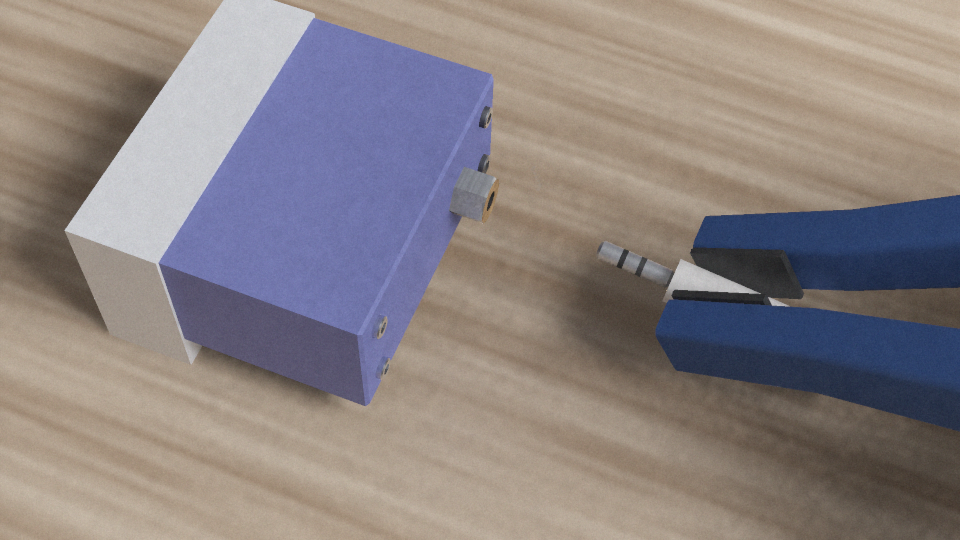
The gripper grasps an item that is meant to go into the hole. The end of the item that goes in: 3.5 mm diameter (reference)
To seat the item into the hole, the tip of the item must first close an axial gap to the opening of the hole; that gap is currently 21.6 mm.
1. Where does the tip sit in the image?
(598, 248)
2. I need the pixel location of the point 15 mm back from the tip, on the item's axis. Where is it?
(676, 282)
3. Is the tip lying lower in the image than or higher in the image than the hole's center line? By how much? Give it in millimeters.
lower, 2 mm
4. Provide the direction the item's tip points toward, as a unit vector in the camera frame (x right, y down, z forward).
[-0.91, -0.40, 0.13]
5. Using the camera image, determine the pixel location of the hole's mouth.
(490, 200)
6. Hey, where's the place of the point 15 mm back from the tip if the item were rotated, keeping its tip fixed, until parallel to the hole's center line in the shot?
(679, 275)
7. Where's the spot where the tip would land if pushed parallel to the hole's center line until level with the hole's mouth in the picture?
(485, 210)
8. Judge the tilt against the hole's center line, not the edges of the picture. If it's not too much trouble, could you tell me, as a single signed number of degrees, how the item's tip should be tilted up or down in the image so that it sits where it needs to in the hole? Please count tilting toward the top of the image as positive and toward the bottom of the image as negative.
-4.9°
